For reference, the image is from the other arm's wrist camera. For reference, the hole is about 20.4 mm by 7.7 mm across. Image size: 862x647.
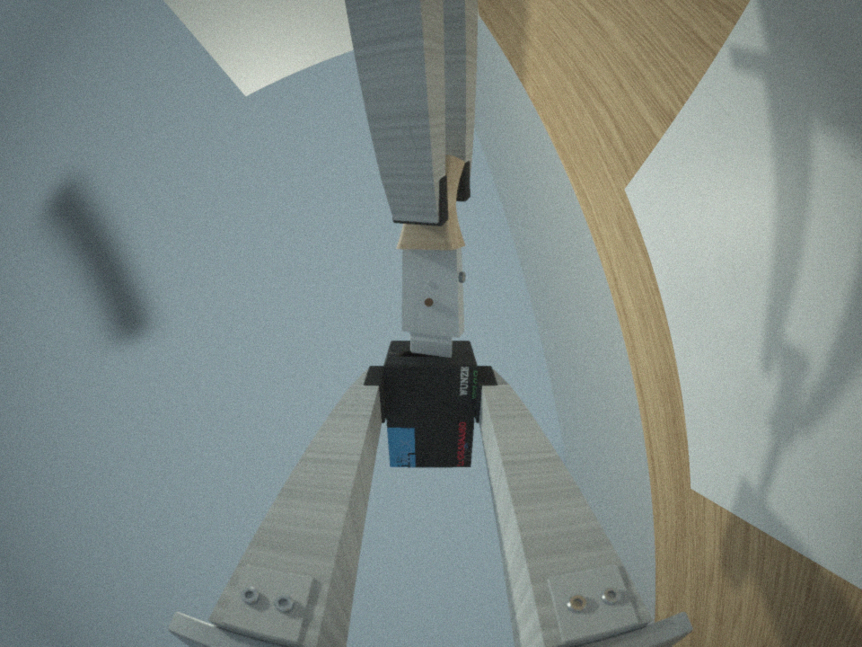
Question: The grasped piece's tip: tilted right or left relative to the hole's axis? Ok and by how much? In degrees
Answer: 1° right
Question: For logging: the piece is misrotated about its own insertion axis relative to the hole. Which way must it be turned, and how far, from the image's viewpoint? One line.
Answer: counterclockwise 21 degrees
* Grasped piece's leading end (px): (433, 352)
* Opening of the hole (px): (421, 352)
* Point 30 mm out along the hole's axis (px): (420, 288)
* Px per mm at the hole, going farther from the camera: 0.8
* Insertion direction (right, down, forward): [0.00, 0.95, 0.32]
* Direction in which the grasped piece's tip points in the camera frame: [0.01, 0.94, 0.33]
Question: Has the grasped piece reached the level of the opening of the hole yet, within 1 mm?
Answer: Yes
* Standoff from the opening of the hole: 0.3 mm
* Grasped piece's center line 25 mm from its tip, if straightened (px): (433, 298)
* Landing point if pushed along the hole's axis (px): (433, 352)
